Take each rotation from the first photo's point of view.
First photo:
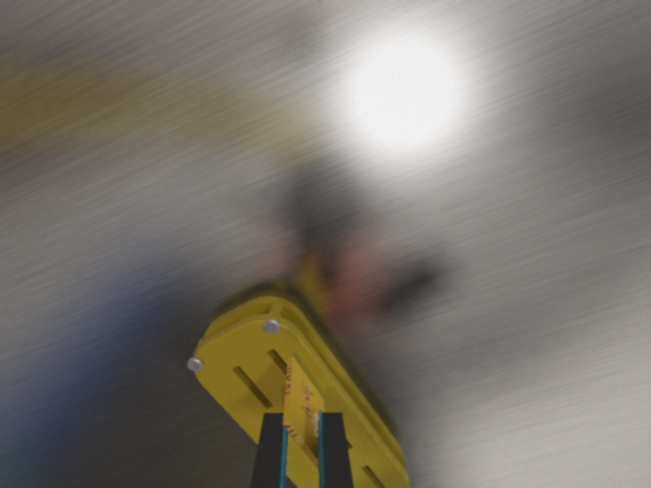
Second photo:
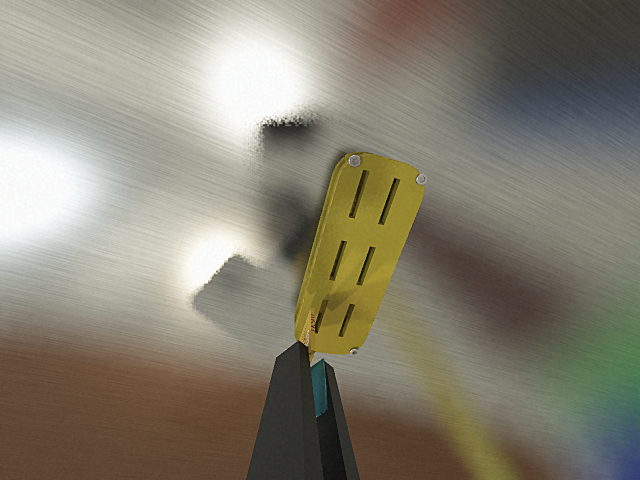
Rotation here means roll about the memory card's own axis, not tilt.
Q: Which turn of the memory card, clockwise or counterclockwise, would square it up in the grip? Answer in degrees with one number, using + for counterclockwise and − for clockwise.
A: -30
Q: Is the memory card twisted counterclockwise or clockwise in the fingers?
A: Counterclockwise
